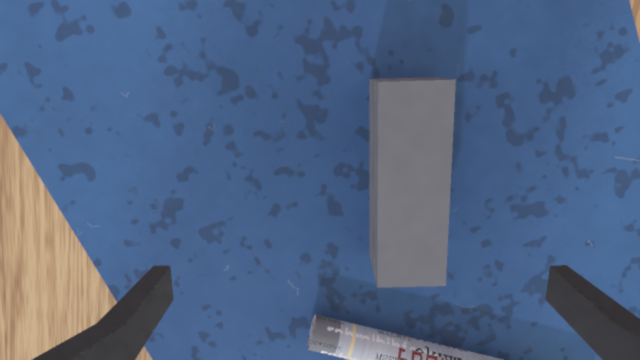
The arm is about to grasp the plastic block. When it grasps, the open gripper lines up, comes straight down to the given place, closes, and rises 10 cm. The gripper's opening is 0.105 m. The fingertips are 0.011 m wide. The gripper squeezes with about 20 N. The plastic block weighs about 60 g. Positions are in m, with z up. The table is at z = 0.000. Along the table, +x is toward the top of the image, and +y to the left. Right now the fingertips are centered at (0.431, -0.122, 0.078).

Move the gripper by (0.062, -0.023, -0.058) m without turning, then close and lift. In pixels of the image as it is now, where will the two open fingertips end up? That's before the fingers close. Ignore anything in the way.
(270, 56) and (554, 54)

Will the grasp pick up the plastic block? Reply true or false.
false
